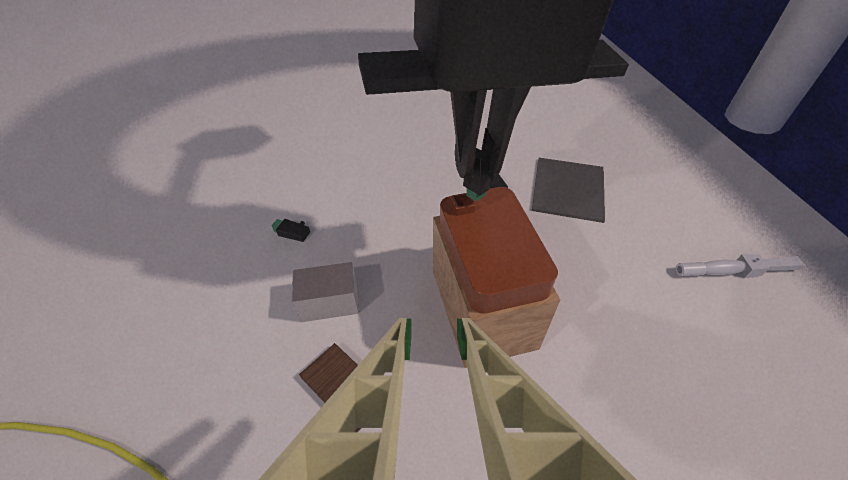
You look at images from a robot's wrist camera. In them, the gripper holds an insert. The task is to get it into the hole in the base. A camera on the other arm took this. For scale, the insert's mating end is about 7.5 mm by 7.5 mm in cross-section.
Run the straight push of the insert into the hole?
No. Tilt the insert's back end 4° right and 5° to the near side, pivoting on its leading end. Twist it 27° clockwise, as seen from its back end. Shift the insert 7 mm left and 1 mm to the far side. Then push it straight in.

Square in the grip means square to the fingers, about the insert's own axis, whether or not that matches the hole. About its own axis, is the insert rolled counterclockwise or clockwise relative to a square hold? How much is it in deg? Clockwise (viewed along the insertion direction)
Counterclockwise, 29°
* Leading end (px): (476, 195)
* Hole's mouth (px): (463, 200)
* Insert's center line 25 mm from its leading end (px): (476, 157)
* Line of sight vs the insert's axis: 52°
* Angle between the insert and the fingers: 8°
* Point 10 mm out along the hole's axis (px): (464, 186)
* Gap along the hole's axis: 5 mm
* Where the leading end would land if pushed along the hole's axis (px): (475, 201)
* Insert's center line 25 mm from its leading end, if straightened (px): (479, 159)
